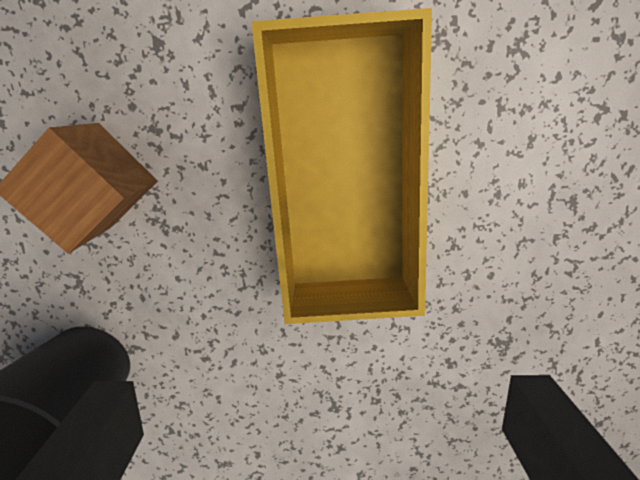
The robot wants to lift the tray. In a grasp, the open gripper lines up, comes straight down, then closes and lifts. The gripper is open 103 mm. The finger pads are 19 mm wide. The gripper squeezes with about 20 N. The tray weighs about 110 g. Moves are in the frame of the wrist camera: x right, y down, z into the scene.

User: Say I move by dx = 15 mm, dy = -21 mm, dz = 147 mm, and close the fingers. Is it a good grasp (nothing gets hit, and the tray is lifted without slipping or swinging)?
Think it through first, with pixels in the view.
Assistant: Open fingertips: (264, 280) and (422, 277)
Their height above the table: 11 mm
Way in: clear.
The fingers overlap it by 37 mm from their tips.
Width at the pads: 80 mm
Once gripped, the pads press on it head-on.
Weight: about 110 g
Center of mass: (345, 176), 73 mm horizontally from the middle of where it's gripped
The pads can hold that.
Answer: Yes

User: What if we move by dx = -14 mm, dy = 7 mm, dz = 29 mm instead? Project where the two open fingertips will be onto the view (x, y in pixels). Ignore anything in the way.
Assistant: (138, 391) and (426, 387)

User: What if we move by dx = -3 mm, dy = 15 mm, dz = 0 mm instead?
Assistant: (130, 457) and (494, 451)

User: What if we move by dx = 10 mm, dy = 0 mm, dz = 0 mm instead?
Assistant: (175, 404) and (538, 399)
